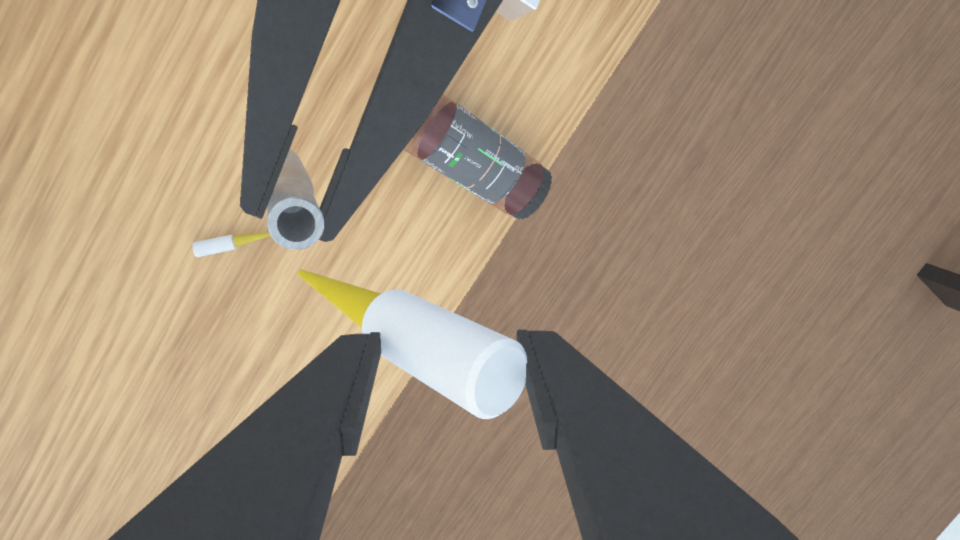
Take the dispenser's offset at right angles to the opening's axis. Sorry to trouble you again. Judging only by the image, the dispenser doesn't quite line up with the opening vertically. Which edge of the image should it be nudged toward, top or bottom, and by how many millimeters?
Top, 9.3 mm
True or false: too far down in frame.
True
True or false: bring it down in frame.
False
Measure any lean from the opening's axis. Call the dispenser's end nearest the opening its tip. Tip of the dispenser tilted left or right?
Left
